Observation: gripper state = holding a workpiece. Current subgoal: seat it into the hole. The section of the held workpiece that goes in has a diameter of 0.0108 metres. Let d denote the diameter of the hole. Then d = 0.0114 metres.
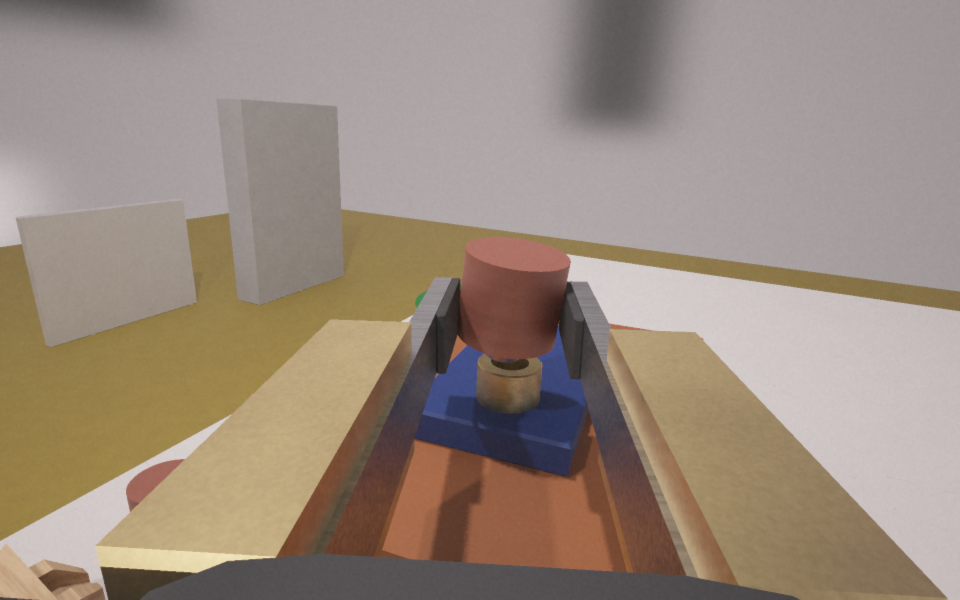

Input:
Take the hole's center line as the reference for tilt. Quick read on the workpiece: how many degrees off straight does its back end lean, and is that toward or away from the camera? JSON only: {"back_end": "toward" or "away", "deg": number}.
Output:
{"back_end": "toward", "deg": 4}
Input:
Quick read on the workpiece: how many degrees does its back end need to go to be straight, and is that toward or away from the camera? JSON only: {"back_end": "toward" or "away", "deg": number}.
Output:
{"back_end": "away", "deg": 4}
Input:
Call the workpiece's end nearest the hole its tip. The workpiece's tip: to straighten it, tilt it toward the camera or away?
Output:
Toward, by 4°.
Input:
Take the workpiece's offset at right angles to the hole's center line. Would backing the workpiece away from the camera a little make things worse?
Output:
No
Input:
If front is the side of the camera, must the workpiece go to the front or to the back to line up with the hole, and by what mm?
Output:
To the back, 4.8 mm.
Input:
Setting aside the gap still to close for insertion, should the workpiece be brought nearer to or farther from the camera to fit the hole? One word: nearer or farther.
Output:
farther
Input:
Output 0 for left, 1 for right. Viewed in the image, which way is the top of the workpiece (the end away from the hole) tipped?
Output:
1
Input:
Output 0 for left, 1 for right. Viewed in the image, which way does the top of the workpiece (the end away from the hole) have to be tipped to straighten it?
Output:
0
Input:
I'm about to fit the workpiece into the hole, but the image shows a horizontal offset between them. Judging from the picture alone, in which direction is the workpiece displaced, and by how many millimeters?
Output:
Left, 2.4 mm.
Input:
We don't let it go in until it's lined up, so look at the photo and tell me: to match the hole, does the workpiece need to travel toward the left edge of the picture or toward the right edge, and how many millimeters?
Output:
Toward the right edge, 2.4 mm
